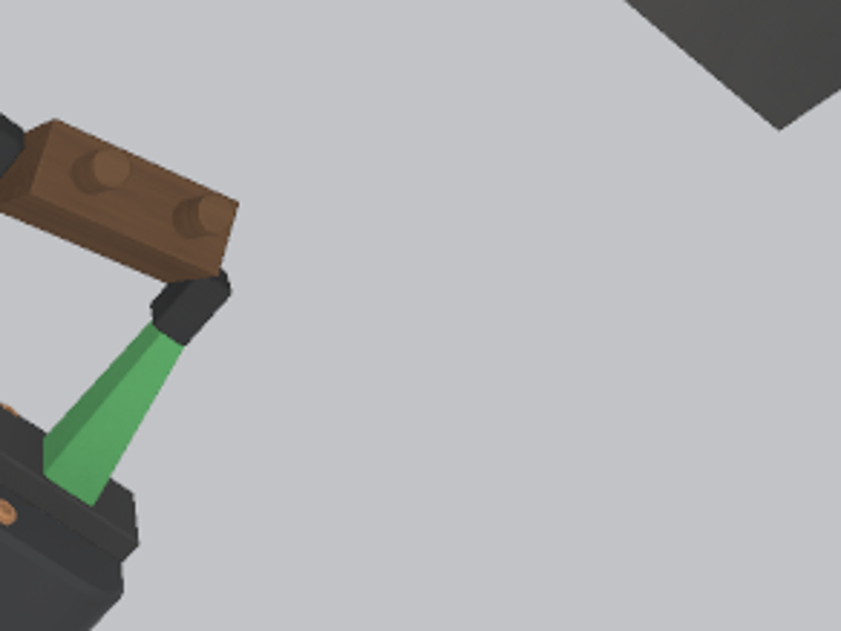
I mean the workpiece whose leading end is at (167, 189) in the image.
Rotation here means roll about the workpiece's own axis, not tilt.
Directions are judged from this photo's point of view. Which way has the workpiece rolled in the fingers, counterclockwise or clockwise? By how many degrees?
12° counterclockwise
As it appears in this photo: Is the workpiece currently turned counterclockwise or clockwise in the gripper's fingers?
counterclockwise
